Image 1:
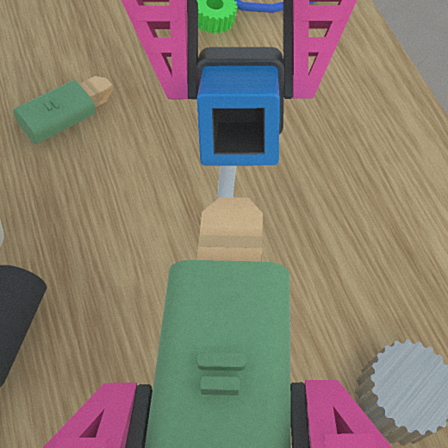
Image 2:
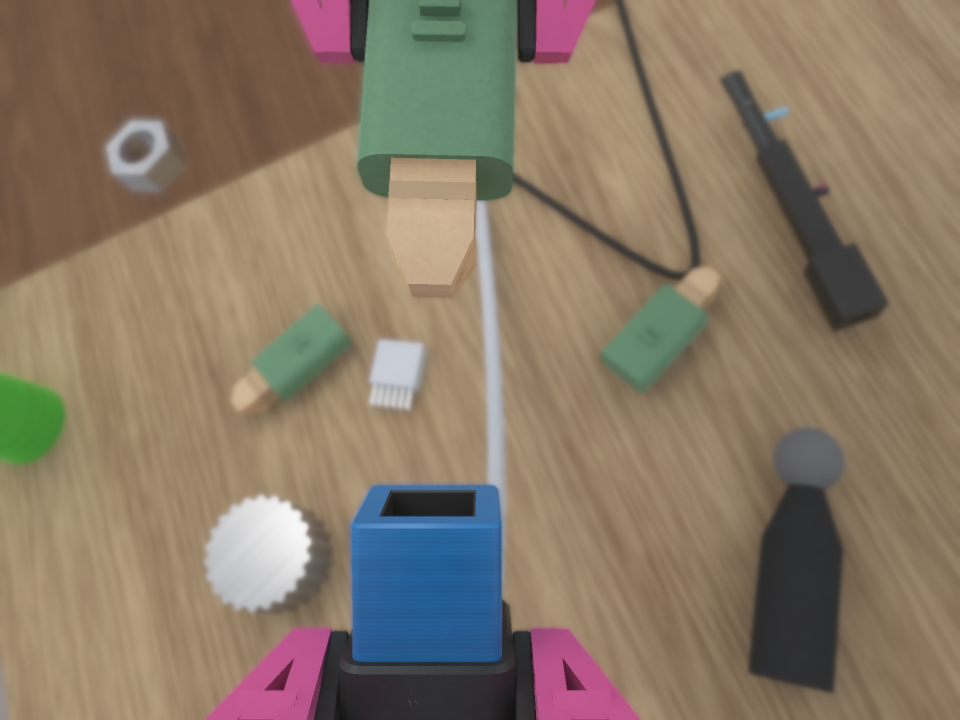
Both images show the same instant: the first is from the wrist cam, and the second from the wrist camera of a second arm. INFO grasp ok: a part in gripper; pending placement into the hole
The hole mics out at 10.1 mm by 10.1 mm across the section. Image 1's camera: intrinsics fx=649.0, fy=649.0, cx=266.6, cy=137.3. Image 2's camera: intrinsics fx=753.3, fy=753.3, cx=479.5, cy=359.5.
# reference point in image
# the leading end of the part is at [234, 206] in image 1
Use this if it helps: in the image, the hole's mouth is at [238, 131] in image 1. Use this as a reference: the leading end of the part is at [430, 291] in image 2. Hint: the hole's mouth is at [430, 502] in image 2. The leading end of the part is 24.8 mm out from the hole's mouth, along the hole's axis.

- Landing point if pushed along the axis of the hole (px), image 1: [238, 138]
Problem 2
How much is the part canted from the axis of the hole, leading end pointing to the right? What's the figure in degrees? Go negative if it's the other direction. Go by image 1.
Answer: 0
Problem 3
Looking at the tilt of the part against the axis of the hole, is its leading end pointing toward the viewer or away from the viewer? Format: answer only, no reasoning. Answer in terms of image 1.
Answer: Toward
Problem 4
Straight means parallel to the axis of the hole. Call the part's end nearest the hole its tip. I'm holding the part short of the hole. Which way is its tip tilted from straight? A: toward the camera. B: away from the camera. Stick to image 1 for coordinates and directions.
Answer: A
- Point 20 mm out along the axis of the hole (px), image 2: [429, 333]
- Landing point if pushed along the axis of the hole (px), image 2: [432, 498]
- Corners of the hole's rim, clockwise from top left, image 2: [392, 490], [473, 490], [473, 515], [381, 515]
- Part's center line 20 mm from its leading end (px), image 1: [227, 313]
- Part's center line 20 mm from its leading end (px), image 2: [438, 136]
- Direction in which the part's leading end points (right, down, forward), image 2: [-0.03, 0.97, -0.24]
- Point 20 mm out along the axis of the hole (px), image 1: [235, 183]
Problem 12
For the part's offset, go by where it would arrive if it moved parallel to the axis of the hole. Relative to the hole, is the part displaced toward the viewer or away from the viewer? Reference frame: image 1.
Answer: Away from the viewer
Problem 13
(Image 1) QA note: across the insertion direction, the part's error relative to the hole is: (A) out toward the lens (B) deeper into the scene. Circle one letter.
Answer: B
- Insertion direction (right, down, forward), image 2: [0.00, 0.99, 0.10]
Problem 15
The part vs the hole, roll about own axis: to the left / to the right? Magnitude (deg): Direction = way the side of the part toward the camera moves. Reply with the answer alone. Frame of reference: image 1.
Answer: 1° right
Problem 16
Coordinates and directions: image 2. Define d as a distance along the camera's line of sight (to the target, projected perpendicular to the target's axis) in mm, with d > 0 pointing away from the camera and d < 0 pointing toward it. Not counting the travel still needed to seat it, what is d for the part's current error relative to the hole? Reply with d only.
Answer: 2
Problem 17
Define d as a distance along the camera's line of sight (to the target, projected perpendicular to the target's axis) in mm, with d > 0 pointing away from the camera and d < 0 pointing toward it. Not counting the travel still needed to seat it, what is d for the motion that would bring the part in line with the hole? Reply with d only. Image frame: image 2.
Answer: -2
